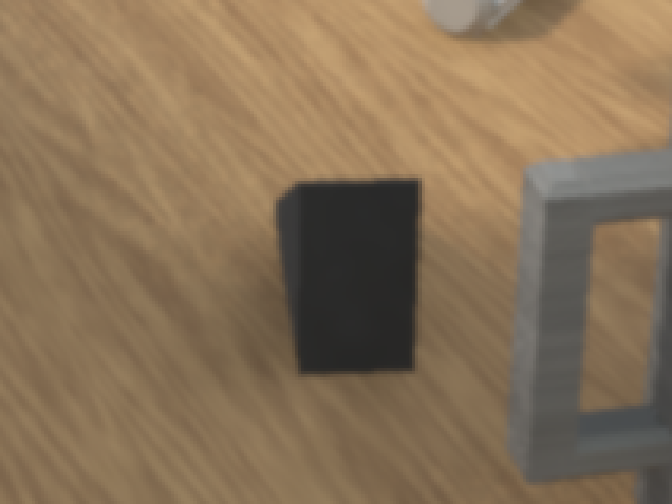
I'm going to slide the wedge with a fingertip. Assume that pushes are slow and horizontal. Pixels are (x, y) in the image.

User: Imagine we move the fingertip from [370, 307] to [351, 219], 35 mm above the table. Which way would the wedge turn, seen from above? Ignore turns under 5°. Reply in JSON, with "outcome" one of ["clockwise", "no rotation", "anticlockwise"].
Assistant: {"outcome": "no rotation"}
